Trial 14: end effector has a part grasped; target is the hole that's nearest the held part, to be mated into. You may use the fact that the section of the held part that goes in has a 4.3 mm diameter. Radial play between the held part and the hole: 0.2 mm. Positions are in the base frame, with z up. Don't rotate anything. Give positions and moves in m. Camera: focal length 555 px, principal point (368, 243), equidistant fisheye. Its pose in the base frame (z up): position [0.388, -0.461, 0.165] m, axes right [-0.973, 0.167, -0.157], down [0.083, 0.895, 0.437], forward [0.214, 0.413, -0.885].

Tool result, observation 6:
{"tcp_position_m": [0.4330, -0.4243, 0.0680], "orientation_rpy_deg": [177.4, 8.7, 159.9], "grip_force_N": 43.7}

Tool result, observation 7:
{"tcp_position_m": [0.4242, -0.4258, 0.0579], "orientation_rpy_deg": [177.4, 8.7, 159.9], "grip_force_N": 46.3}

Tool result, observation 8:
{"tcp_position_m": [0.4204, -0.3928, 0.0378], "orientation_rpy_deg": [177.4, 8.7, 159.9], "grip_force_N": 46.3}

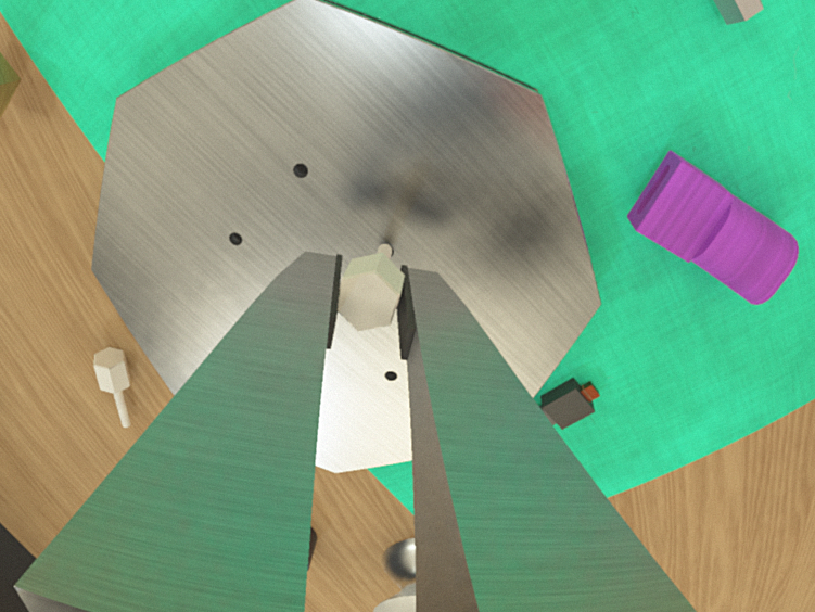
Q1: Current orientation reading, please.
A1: [177.4, 8.7, 159.9]

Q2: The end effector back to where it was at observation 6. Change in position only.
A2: [0.0126, -0.0315, 0.0302]

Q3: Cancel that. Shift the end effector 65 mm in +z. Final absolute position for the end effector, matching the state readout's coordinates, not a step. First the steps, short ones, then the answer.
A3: Now at [0.4204, -0.3928, 0.0378]
Move by [0.0000, 0.0000, 0.0650]
x: 0.4204 + 0.0000 = 0.4204
y: -0.3928 + 0.0000 = -0.3928
z: 0.0378 + 0.0650 = 0.1028
Answer: [0.4204, -0.3928, 0.1028]
